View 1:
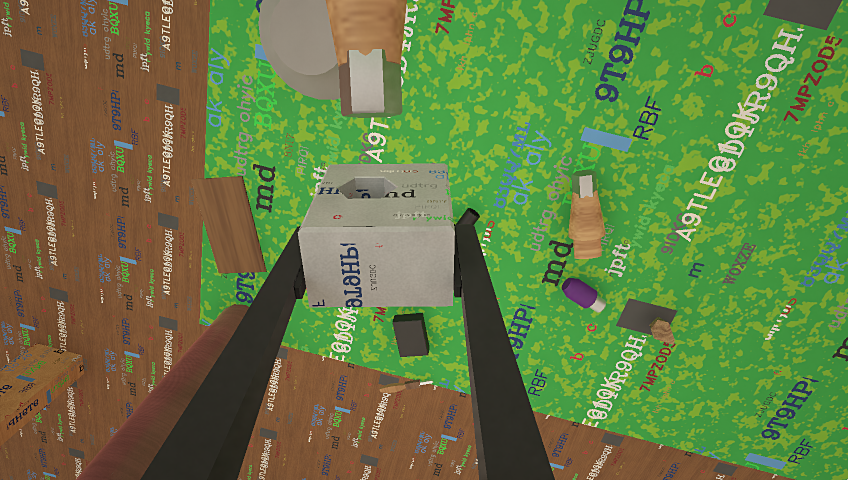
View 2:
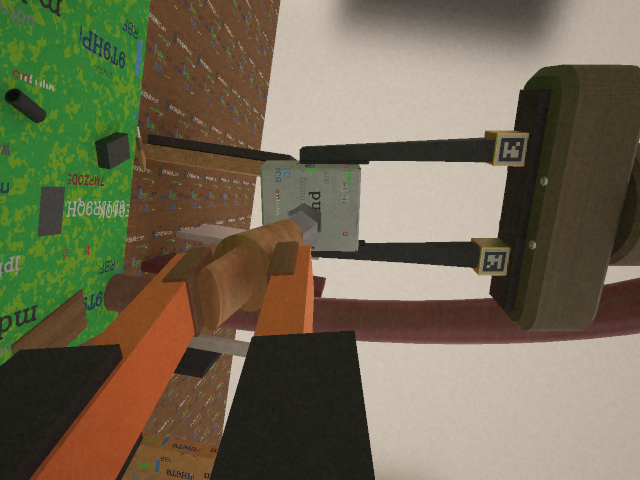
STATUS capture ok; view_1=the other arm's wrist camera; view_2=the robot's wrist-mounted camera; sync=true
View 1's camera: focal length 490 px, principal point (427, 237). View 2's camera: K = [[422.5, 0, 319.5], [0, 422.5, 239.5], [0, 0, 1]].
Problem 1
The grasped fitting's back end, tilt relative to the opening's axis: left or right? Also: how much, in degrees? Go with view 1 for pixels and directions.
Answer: Right, 1.1 degrees
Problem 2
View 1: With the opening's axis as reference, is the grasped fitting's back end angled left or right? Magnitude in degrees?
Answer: Right, 1.1 degrees
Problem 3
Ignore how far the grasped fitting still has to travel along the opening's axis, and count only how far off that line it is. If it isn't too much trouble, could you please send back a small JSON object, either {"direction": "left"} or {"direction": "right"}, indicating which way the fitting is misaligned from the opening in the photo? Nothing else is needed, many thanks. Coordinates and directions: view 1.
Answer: {"direction": "right"}
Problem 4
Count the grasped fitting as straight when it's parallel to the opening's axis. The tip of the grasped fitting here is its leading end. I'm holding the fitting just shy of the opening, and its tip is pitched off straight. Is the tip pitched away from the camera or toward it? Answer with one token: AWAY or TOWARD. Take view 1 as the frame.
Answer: TOWARD
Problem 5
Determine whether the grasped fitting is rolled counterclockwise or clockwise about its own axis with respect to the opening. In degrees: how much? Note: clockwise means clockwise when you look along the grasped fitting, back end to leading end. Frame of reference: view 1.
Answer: Clockwise, 1.0 degrees
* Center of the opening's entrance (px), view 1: (366, 187)
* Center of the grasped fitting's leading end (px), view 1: (371, 115)
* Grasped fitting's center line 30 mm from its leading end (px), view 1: (367, 12)
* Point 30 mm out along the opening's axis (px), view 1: (360, 96)
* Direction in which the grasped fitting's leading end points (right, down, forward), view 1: [0.03, 0.99, 0.15]
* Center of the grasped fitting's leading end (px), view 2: (301, 229)
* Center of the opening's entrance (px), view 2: (304, 221)
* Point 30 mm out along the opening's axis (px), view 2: (301, 240)
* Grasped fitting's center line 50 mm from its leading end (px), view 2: (247, 270)
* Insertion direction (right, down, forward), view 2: [0.00, -0.32, 0.95]
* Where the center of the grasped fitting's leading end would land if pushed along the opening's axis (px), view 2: (303, 215)
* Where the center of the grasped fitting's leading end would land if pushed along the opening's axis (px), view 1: (376, 186)
